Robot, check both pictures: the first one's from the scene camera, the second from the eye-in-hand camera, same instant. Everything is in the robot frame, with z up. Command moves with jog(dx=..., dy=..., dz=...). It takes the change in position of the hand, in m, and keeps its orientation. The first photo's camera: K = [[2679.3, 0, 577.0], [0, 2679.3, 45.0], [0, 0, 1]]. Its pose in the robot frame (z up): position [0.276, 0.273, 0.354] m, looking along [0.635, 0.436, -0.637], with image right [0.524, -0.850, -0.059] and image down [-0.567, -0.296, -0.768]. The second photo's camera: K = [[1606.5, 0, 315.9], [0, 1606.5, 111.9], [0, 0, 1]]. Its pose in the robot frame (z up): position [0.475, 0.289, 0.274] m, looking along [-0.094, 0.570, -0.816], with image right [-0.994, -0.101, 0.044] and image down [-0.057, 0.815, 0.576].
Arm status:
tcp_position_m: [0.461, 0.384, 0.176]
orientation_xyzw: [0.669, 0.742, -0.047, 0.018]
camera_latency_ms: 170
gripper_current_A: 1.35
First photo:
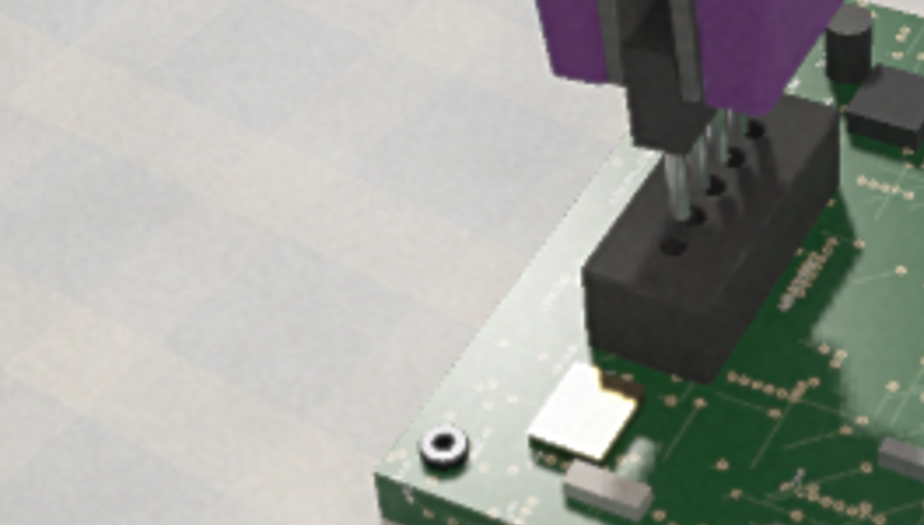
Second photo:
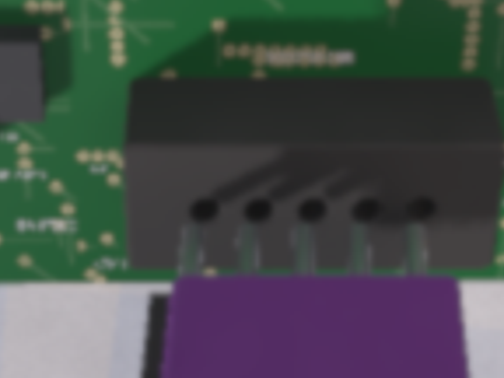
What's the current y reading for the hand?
0.384
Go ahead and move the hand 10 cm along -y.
jog(dx=0.000, dy=-0.100, dz=0.000)
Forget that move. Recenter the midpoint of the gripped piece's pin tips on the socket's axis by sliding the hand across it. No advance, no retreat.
jog(dx=-0.001, dy=0.000, dz=0.000)
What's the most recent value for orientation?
[0.669, 0.742, -0.047, 0.018]
